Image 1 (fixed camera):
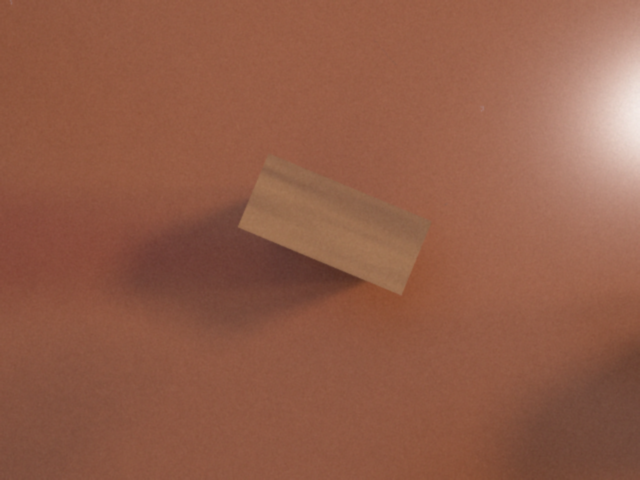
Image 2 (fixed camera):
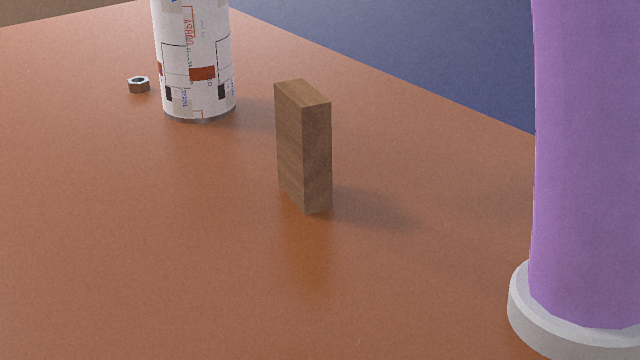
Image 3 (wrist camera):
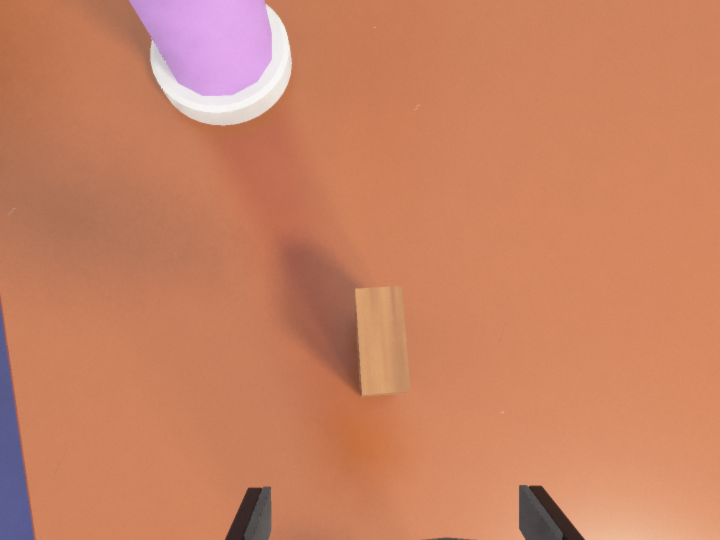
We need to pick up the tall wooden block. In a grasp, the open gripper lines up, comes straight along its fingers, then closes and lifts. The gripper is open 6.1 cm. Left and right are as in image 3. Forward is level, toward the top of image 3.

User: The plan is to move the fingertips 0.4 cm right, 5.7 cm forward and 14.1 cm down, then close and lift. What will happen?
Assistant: It's held firmly, and lifts cleanly.

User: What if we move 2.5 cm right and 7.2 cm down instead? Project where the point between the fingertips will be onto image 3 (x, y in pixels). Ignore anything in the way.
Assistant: (449, 472)

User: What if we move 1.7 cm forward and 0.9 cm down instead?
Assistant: (392, 434)

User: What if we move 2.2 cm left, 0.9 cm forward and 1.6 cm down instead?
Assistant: (310, 462)

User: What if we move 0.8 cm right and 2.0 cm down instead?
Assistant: (417, 494)

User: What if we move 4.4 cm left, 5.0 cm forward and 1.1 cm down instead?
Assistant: (236, 314)
